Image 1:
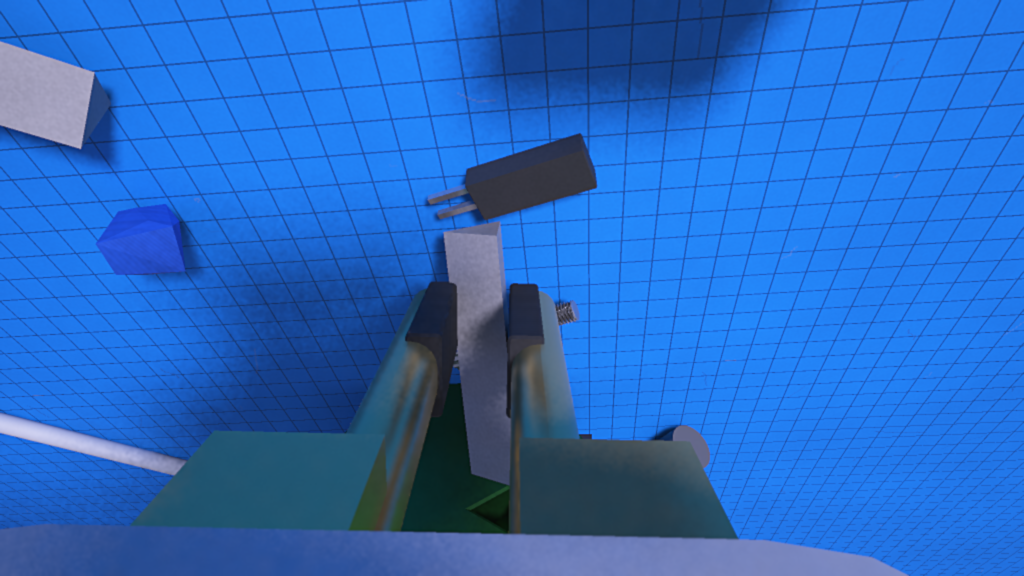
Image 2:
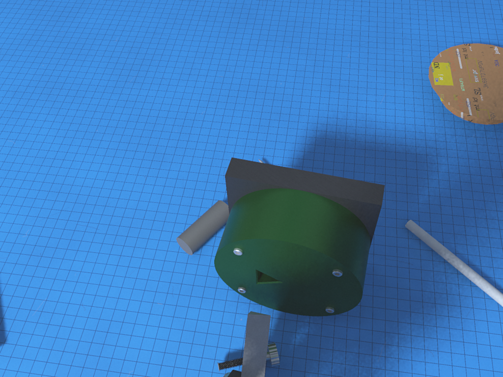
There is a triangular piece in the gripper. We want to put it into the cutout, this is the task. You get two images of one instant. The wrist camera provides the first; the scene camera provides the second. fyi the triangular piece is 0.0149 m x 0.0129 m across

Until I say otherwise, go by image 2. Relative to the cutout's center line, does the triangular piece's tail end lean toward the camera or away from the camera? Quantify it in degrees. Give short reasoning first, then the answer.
If it were straight, the triangular piece would be seen about 67° from end-on
It's seen about 98° from end-on
Its tail end leans 98 - 67 = 31° away from the camera, so its tip points toward the camera
Final answer: 31° away
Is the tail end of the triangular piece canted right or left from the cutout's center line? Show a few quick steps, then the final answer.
Tip at (256,313)
30 mm back along its center line: (251,365)
If it were straight, that would be at (243,362)
The difference has a component of 8.5 px right
At about 1.74 px/mm, that's 8.5 / 1.74 = 4.9 mm
Its tail end leans asin(4.9 / 30) = 9° that way, so its tip points left
Final answer: Right
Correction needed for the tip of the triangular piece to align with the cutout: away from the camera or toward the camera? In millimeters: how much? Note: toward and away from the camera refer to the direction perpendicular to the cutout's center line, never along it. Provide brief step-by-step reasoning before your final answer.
Image 2: tip at (256,313), cutout at (264,278)
Image 1: tip at (503,472), cutout at (504,509)
Let g be the gap along the axis, d the offset away from image 2's camera, and s the offset to the right in image 2
s ≈ 0.5 mm
In image 2 it looks 21.0 mm out along the axis: 0.9 g + 0.44 d = 21.0
In image 1 it looks 9.3 mm out along the axis: 0.37 g + 0.92 d + 0.11 s = 9.3
Solving: g = 22.9 mm, d = 0.8 mm
Final answer: 0.8 mm toward
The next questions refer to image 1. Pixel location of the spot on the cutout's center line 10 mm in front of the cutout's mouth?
(504,495)
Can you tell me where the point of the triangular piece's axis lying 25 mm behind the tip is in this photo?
(495,387)
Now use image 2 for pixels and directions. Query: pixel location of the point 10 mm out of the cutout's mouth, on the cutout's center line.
(261,293)
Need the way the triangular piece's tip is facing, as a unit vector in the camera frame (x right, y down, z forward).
[0.11, -0.99, 0.09]
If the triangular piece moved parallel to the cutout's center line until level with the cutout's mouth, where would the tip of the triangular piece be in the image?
(265,279)
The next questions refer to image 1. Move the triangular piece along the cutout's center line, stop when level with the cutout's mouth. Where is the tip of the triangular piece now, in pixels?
(503,506)
